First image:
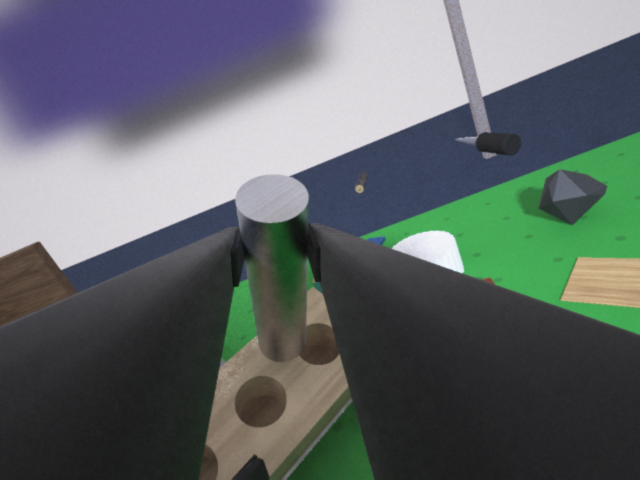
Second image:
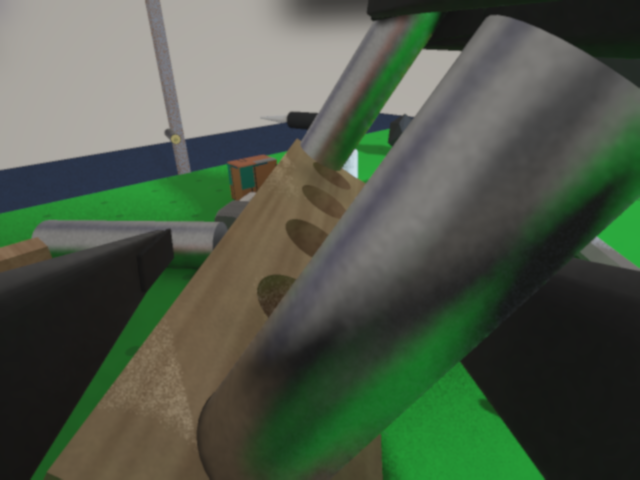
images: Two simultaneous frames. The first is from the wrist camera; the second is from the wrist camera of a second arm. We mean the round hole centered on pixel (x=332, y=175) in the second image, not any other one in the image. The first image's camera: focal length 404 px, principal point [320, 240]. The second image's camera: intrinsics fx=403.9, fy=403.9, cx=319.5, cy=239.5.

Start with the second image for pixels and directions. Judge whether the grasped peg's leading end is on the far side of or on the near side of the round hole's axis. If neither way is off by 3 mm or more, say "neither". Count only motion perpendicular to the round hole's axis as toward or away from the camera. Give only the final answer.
Near side

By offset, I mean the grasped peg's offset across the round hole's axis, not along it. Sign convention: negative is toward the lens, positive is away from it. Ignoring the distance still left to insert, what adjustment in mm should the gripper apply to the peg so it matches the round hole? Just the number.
14

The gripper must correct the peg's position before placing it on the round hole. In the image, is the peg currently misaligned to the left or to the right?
To the left

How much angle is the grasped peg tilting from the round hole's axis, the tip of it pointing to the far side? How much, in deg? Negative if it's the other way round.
1
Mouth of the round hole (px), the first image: [318, 343]
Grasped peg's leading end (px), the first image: [282, 339]
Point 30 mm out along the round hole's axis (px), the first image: [322, 306]
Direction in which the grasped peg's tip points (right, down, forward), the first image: [-0.03, 0.68, 0.74]
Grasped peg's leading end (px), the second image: [321, 156]
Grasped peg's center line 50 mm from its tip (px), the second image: [391, 44]
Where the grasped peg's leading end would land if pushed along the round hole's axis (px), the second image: [310, 172]
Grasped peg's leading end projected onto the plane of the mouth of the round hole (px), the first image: [282, 349]
